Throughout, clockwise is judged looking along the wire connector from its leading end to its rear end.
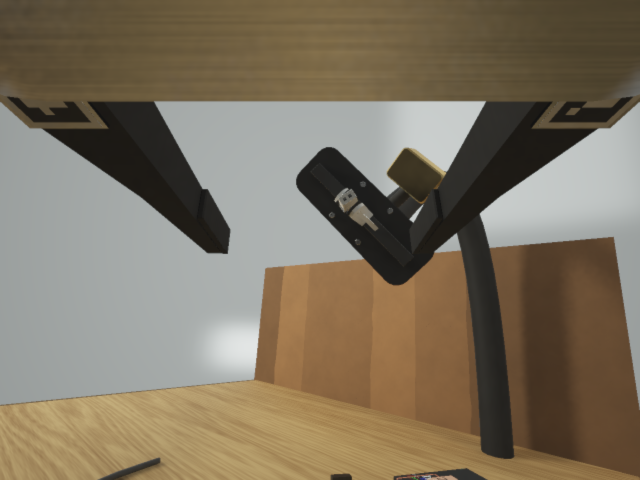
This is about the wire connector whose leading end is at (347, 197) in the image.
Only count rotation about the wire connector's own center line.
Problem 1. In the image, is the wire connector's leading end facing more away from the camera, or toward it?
toward
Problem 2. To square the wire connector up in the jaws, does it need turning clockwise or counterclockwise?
counterclockwise
